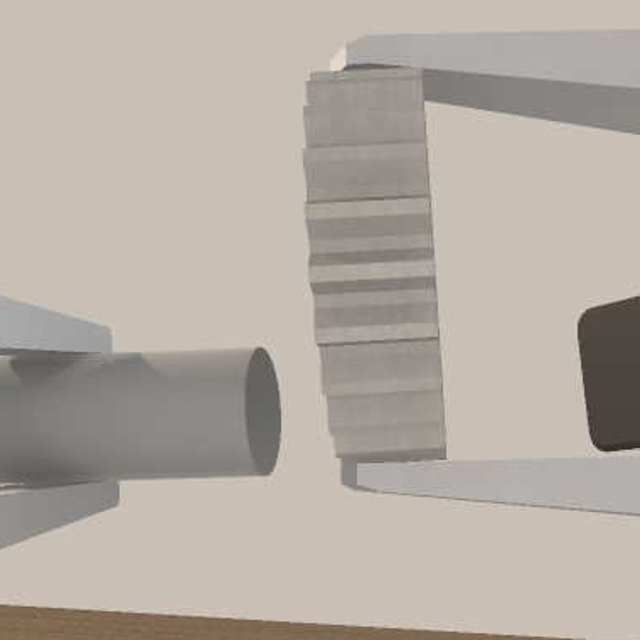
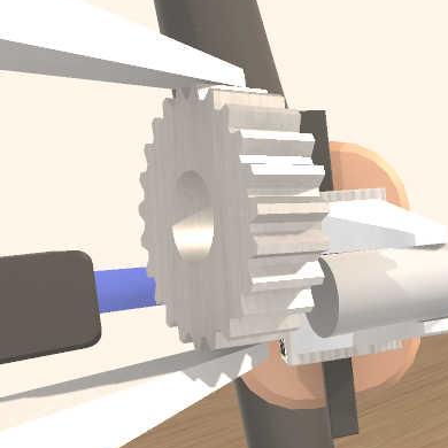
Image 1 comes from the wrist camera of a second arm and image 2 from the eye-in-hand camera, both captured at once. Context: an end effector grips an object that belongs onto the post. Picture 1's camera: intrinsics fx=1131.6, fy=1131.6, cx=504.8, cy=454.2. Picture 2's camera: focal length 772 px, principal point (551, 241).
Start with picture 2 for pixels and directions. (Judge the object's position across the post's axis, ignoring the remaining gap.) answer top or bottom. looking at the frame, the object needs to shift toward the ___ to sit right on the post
bottom
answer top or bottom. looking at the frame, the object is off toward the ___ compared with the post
top
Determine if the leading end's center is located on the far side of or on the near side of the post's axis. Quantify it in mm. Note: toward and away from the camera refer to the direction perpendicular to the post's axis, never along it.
1.0 mm to the far side
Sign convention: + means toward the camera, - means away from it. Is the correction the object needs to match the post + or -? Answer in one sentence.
The correction is +.
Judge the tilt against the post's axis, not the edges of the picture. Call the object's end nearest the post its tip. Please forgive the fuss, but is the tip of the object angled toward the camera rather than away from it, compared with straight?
No
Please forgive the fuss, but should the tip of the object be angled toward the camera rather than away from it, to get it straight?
Yes
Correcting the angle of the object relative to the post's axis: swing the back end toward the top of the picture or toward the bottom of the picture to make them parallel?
Down
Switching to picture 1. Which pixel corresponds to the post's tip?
(264, 411)
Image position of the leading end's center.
(330, 274)
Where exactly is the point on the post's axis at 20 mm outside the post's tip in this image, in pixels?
(463, 404)
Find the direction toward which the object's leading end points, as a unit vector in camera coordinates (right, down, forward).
[-1.00, 0.06, -0.05]
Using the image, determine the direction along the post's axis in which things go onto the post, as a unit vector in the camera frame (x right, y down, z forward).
[-1.00, 0.03, 0.07]
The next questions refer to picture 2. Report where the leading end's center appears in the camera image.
(260, 216)
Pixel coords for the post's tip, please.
(319, 297)
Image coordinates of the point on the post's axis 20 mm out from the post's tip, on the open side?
(183, 316)
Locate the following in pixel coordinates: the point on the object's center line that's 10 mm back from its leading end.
(193, 218)
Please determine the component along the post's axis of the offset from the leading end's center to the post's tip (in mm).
7.5
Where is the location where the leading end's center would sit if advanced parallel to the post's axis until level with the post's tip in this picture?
(307, 213)
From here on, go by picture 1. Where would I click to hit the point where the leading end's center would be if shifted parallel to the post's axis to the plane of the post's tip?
(255, 277)
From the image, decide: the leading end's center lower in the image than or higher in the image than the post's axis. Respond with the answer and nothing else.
Higher
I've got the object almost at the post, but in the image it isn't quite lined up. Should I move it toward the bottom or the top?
bottom
